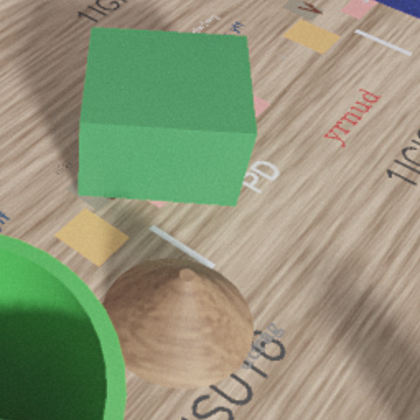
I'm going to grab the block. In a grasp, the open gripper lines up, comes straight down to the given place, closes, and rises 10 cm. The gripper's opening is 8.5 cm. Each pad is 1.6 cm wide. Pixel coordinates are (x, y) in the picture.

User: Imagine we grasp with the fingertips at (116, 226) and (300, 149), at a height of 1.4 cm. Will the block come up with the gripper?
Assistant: No.
